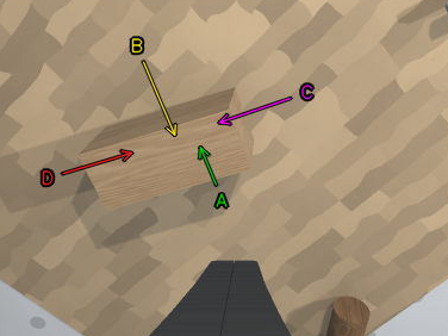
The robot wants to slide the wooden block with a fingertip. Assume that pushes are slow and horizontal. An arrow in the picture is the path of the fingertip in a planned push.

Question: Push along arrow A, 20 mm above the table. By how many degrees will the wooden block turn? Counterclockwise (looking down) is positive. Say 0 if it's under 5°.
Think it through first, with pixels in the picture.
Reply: The push goes from [216, 185] to [200, 147].
In the picture, it goes mostly up.
The center of mass is at [173, 146].
The push's line passes right of the center of mass.
Pushing up, right of the center of mass, turns it counterclockwise.
Answer: 16
